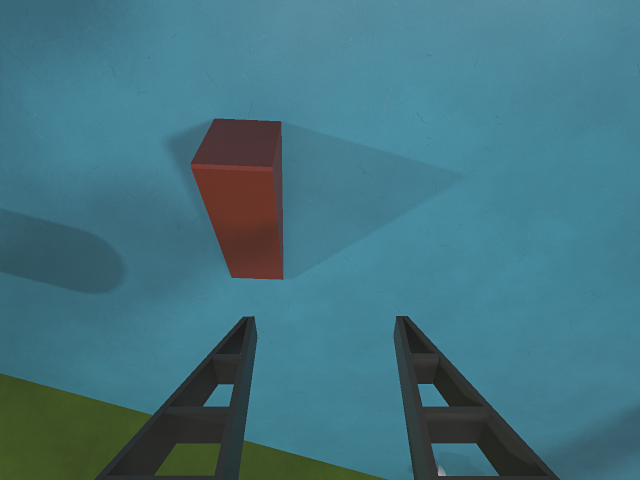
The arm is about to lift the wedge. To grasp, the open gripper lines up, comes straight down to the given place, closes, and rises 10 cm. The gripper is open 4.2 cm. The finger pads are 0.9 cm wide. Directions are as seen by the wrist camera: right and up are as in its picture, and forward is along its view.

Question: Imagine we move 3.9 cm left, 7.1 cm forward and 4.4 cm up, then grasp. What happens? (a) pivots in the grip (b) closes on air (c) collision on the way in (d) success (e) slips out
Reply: d
